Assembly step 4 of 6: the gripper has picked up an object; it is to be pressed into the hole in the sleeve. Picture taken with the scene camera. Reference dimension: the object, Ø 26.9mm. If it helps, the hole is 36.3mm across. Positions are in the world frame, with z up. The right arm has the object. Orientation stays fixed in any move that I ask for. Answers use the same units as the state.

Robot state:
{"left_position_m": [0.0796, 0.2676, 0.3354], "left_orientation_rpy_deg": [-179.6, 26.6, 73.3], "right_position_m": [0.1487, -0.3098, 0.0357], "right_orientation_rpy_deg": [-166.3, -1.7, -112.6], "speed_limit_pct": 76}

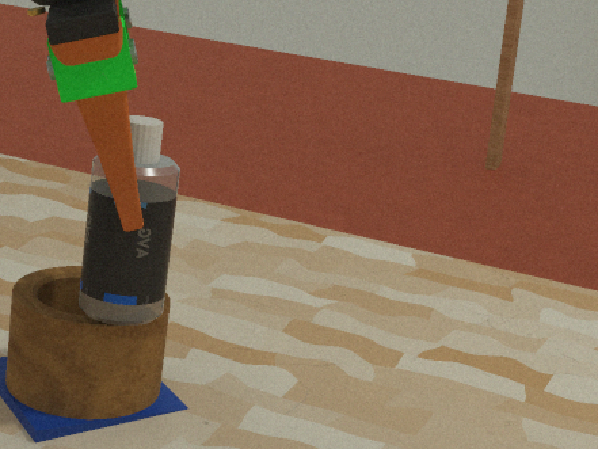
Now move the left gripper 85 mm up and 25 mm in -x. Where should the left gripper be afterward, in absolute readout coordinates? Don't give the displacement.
[0.0546, 0.2676, 0.4204]
